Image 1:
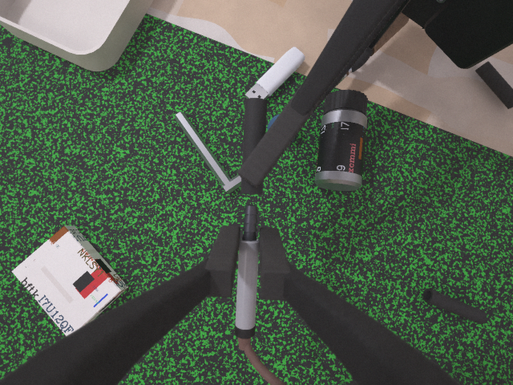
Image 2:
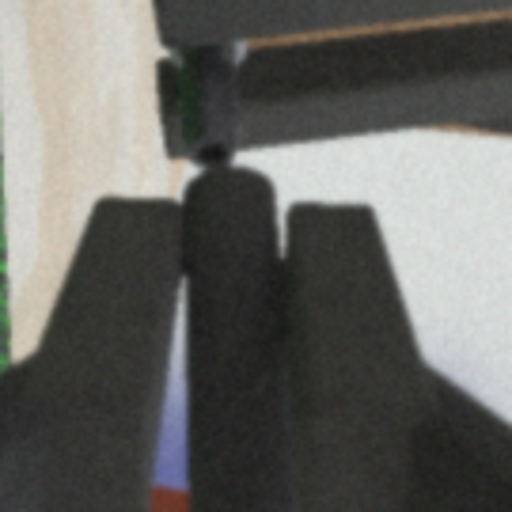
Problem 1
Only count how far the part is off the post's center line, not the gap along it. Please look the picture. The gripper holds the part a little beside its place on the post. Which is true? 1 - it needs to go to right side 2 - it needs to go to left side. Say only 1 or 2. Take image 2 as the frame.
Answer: 2
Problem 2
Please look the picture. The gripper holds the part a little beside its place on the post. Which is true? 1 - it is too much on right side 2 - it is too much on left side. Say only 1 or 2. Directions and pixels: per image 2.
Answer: 1
